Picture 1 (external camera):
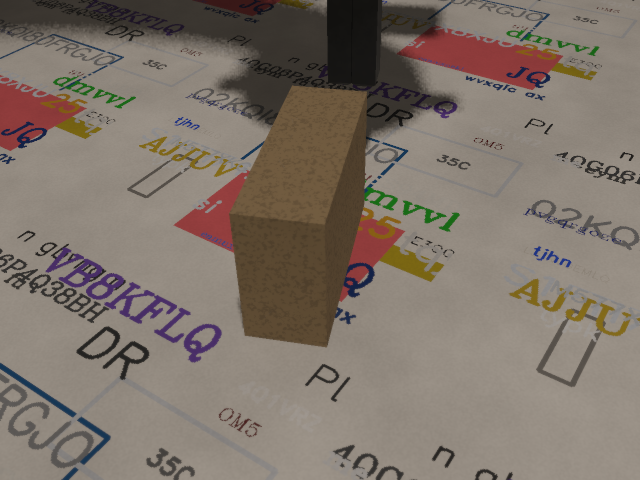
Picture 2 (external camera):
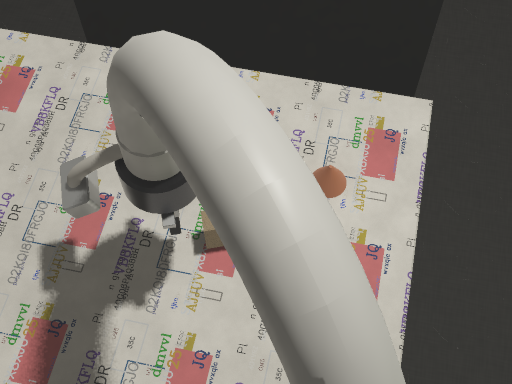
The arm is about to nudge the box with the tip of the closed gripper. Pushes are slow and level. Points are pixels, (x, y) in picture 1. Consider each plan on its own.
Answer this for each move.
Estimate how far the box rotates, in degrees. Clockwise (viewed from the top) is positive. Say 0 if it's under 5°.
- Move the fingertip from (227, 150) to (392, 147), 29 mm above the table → 50
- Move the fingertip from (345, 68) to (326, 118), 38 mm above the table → 0
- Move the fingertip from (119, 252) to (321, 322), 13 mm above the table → -37
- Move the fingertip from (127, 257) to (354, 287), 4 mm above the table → -51
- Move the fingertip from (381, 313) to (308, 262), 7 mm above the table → 22
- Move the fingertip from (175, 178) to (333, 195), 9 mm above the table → 31
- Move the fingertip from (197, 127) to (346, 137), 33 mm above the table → 36
